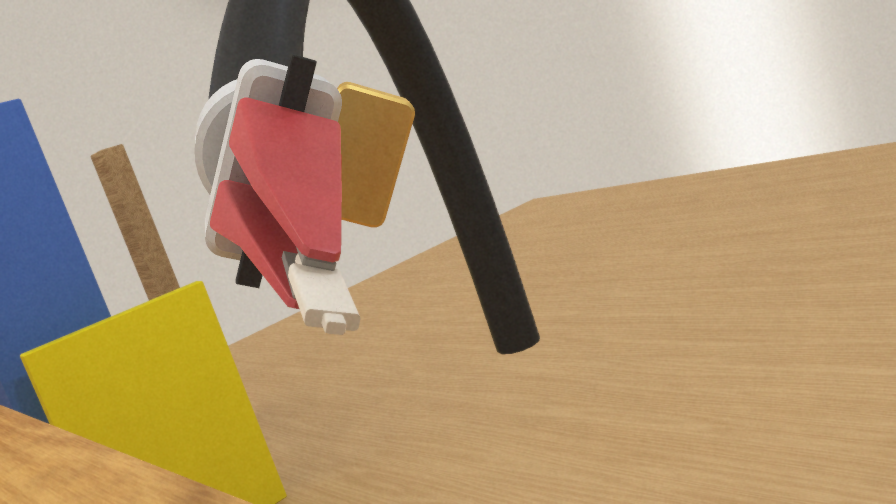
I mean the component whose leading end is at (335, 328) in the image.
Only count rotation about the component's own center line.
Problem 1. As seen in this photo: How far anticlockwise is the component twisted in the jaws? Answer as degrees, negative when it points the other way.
+5
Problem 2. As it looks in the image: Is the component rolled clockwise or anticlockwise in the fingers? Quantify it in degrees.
5° anticlockwise
